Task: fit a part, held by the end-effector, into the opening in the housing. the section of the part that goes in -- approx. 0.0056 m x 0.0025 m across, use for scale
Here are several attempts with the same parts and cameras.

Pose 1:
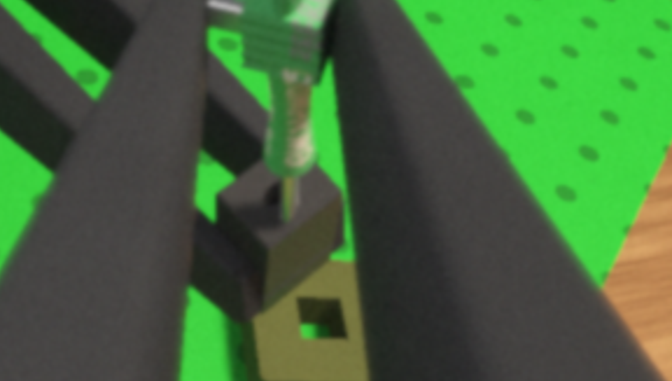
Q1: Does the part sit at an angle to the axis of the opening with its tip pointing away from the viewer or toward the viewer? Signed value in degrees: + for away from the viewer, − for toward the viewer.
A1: +1
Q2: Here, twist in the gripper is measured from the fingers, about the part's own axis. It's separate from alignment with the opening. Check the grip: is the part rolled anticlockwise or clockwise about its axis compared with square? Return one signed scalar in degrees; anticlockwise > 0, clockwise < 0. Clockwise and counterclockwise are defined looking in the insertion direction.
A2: -17
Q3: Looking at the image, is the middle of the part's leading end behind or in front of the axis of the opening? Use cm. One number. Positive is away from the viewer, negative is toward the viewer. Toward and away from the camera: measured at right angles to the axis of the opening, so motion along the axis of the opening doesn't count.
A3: -0.4
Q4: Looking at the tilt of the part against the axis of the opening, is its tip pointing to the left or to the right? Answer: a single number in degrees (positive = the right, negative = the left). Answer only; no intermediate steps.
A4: +3
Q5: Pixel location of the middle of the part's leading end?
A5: (289, 207)
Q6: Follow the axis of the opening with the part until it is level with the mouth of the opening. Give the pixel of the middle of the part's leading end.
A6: (288, 213)

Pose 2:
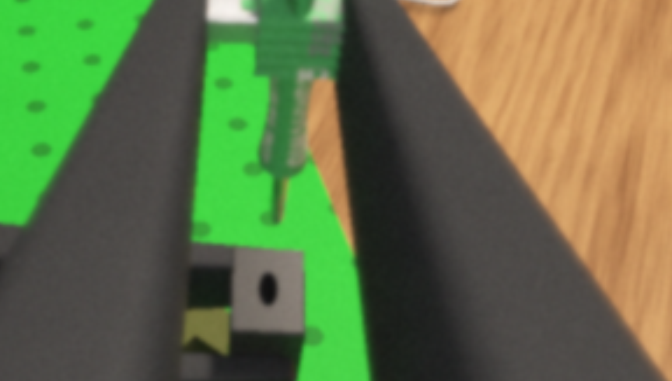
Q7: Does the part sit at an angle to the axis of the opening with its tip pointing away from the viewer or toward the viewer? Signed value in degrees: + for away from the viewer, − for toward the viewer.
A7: 0
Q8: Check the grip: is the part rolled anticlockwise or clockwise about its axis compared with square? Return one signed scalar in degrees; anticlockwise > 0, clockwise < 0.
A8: 0
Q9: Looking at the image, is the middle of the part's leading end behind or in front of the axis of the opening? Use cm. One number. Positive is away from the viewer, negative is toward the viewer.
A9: 0.0
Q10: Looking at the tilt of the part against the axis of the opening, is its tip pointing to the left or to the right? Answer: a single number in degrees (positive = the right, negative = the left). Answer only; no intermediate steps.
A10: 0
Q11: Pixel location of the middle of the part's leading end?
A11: (276, 209)
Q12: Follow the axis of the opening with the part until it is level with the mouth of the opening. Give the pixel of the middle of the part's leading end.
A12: (268, 288)

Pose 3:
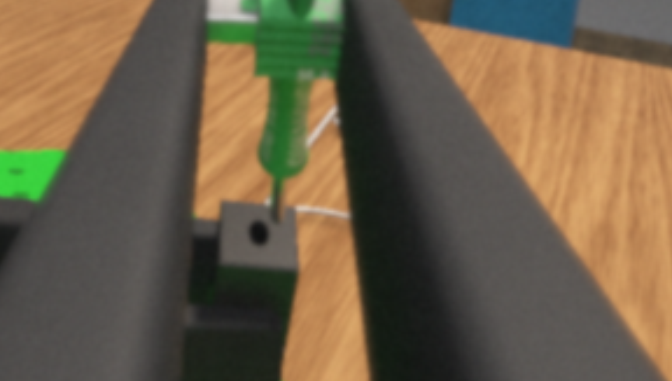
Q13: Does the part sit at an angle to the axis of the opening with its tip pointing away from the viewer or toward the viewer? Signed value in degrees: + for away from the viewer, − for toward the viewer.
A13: +21
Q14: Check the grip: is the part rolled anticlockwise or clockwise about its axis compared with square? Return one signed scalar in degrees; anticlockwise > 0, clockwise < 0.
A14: 0
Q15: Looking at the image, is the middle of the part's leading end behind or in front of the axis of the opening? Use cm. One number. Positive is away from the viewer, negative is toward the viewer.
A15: -0.6
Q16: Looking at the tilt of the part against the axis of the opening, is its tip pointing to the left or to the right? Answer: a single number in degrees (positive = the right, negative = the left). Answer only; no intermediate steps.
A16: +2
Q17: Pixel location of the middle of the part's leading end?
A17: (276, 209)
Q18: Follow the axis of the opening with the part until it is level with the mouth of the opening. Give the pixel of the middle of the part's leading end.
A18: (269, 257)

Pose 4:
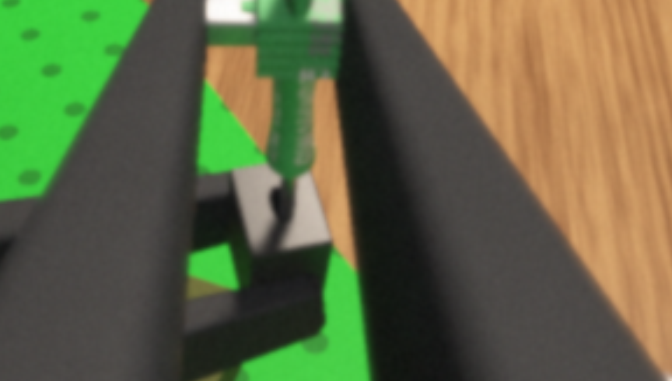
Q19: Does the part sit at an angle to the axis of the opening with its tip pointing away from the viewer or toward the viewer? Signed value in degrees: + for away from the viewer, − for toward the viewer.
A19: +1
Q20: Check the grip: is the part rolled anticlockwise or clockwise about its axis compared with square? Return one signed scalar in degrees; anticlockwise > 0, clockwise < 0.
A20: 0
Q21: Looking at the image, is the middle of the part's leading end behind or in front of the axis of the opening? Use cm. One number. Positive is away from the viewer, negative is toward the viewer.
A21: -0.1
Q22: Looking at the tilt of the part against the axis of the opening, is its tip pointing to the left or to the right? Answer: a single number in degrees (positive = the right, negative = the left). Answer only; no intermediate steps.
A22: +2
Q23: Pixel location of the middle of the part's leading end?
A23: (287, 208)
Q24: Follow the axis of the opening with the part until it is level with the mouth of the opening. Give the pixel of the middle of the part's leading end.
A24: (287, 208)

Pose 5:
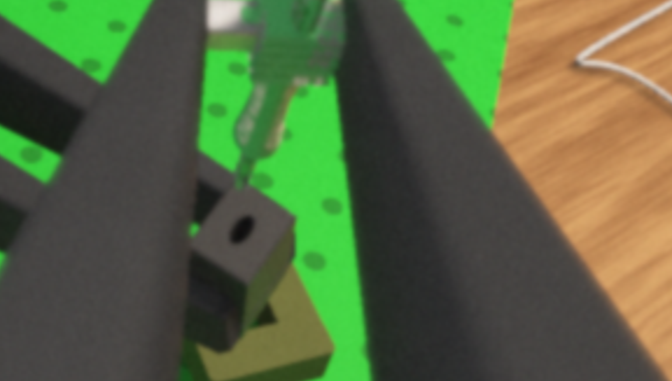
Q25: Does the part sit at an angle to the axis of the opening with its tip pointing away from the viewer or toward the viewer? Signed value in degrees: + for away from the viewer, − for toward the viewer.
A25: +6
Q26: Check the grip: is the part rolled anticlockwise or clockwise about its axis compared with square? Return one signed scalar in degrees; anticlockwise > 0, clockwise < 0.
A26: +4
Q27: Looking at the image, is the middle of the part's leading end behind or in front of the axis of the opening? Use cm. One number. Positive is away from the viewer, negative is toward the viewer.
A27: -0.1
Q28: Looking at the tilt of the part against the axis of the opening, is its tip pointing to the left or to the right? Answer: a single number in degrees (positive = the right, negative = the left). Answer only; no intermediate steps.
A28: -6
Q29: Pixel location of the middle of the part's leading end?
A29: (241, 176)
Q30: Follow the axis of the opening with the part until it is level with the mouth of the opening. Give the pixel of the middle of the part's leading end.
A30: (236, 232)

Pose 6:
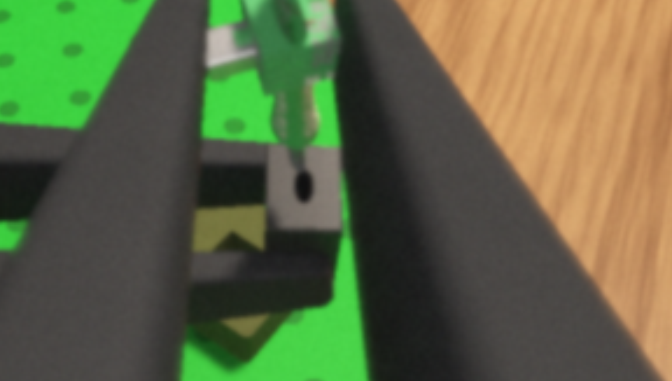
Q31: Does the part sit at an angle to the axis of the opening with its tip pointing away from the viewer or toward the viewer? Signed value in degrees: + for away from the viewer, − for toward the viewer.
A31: +8
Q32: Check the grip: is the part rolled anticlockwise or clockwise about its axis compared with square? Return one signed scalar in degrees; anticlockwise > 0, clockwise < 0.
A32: +17
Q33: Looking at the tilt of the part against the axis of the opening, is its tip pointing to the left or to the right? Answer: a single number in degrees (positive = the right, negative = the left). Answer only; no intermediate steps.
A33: +2
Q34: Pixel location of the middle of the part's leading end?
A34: (296, 157)
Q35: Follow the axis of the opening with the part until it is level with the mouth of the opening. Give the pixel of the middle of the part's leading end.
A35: (294, 185)

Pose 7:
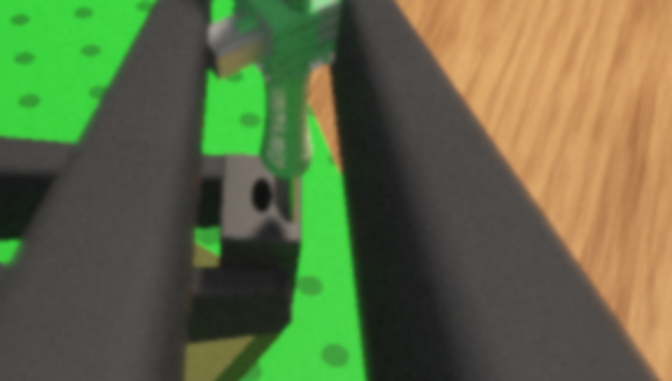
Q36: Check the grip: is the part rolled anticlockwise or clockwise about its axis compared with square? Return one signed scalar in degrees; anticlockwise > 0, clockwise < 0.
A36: +31
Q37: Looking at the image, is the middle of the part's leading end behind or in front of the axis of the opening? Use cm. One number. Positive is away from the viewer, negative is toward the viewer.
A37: -0.4
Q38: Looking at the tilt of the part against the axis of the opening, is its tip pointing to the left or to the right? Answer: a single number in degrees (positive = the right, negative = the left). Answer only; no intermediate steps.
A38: +3
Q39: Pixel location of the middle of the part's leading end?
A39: (285, 210)
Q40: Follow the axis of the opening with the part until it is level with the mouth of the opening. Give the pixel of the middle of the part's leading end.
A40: (284, 220)

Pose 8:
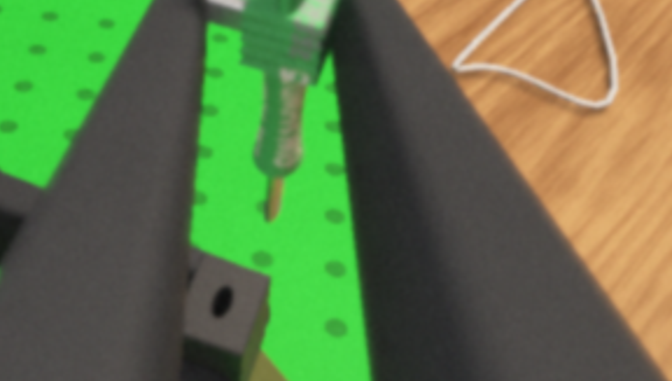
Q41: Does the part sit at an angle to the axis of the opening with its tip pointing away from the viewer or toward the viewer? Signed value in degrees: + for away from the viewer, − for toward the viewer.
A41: +2
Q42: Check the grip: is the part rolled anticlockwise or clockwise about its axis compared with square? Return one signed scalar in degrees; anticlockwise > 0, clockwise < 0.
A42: -18
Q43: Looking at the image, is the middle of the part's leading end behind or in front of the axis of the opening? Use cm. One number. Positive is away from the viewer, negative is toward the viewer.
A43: +0.2
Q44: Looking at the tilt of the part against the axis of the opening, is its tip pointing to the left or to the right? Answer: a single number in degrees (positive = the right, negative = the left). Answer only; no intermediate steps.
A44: 0
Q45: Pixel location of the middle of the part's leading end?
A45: (272, 209)
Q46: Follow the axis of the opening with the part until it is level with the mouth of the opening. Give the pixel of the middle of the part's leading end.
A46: (264, 293)
